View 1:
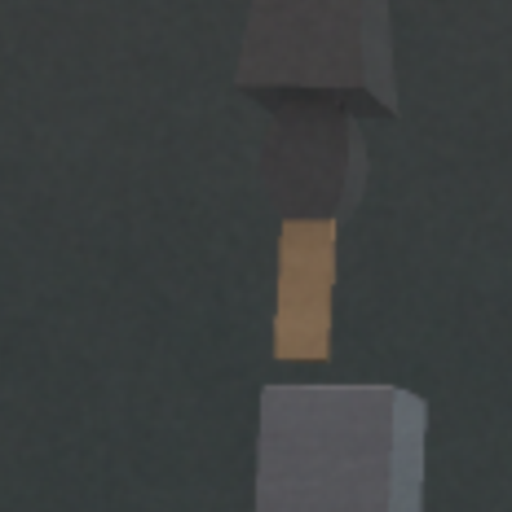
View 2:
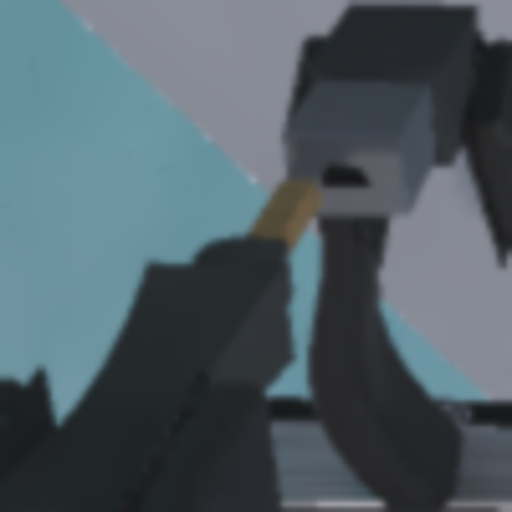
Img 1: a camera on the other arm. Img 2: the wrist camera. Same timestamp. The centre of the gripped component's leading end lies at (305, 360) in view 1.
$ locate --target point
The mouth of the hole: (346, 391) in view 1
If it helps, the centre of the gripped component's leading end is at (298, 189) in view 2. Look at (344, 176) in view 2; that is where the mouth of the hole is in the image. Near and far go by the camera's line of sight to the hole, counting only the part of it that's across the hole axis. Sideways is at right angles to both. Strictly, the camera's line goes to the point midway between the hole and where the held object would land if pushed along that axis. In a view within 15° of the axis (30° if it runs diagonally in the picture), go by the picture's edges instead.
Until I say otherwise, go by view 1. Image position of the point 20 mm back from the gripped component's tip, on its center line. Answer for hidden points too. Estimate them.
(314, 179)
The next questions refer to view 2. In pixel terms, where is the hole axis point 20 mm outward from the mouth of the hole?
(298, 256)
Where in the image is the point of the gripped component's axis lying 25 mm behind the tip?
(233, 294)
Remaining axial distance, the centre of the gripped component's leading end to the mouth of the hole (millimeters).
3 mm
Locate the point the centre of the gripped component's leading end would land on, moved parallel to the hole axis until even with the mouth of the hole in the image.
(306, 177)
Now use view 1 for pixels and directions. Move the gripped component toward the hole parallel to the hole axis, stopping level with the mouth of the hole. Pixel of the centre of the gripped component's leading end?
(303, 390)
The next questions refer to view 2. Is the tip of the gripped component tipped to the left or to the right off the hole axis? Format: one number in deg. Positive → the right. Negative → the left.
0
